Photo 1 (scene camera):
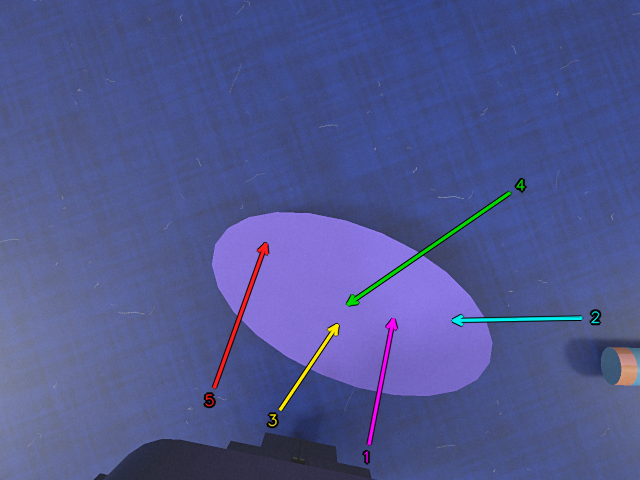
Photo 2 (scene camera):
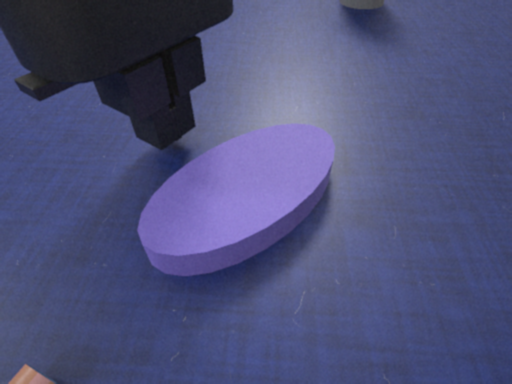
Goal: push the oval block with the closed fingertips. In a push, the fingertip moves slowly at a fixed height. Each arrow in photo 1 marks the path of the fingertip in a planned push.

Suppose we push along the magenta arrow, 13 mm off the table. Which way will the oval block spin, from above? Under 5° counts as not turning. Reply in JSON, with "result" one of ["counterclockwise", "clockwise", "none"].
{"result": "counterclockwise"}
